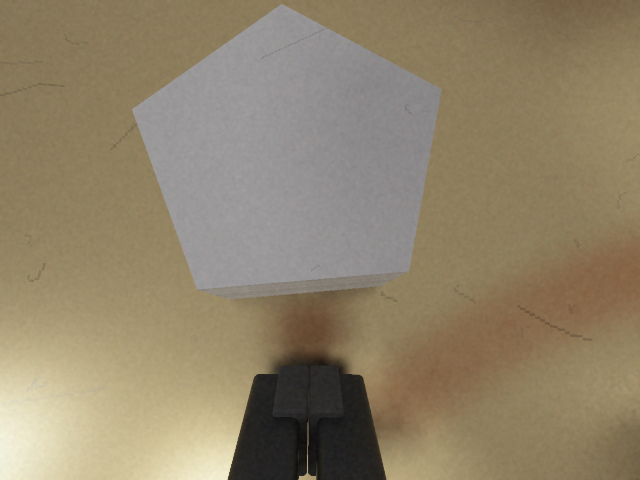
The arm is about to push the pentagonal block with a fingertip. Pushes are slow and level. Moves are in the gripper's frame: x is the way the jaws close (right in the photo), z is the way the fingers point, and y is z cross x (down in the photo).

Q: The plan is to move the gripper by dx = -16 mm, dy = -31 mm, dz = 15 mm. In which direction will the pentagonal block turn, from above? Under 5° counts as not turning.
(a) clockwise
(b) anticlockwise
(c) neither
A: a
